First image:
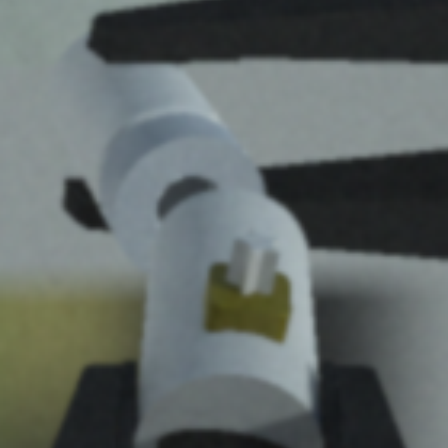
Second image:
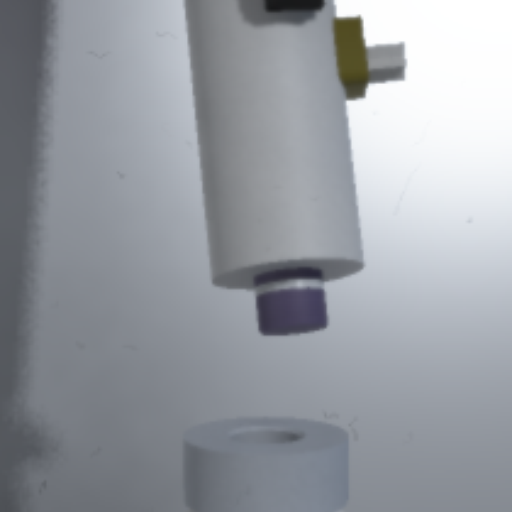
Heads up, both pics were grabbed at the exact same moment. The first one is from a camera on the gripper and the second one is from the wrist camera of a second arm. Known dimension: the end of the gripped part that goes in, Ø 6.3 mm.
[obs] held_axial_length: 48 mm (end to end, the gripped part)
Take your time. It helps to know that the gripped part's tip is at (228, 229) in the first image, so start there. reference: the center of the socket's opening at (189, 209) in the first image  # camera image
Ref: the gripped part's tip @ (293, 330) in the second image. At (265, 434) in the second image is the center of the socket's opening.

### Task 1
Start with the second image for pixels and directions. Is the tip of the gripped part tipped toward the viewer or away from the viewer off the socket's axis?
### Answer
toward

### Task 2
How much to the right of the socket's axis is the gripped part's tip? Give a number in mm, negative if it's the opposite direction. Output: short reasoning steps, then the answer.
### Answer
Tip at (293, 330), socket at (265, 434)
Gap along the axis ≈ 9.7 mm
Pushed straight in, it lands at (293, 435)
Its miss has a component of 27.6 px to the right
Scale that way ≈ 10.93 px/mm
Offset = 27.6 / 10.93 = 2.5 mm
=> 2.5

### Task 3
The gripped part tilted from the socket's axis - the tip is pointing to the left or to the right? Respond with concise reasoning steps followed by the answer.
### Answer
Tip at (293, 330)
20 mm back along its center line: (271, 112)
If it were straight, that would be at (294, 100)
The difference has a component of 23.4 px to the left
At about 11.24 px/mm, that's 23.4 / 11.24 = 2.1 mm
Its tail end leans asin(2.1 / 20) = 6° that way, so its tip points to the right
=> right

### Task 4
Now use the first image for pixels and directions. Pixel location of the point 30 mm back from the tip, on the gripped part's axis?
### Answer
(228, 429)

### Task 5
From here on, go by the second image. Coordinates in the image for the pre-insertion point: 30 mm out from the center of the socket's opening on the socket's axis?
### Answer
(265, 97)

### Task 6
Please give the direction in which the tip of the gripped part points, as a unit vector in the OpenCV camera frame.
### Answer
[0.10, 0.99, -0.09]

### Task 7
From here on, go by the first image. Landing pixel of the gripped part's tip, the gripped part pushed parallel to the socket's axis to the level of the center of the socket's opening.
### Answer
(199, 185)
